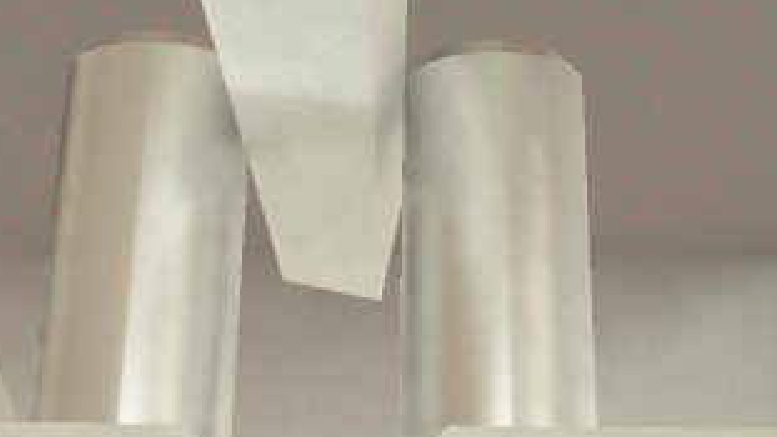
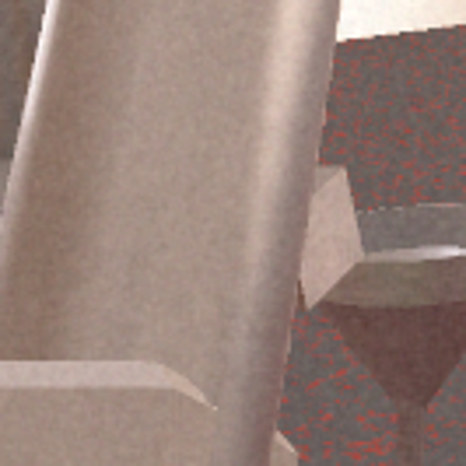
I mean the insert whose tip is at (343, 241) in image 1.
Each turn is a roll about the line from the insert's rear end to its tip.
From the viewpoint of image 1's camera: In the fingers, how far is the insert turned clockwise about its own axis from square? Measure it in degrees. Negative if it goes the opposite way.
11.7
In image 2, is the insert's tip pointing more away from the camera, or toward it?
Toward
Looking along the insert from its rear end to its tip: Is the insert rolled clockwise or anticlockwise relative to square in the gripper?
Clockwise
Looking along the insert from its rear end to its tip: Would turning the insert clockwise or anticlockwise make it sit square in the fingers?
Anticlockwise
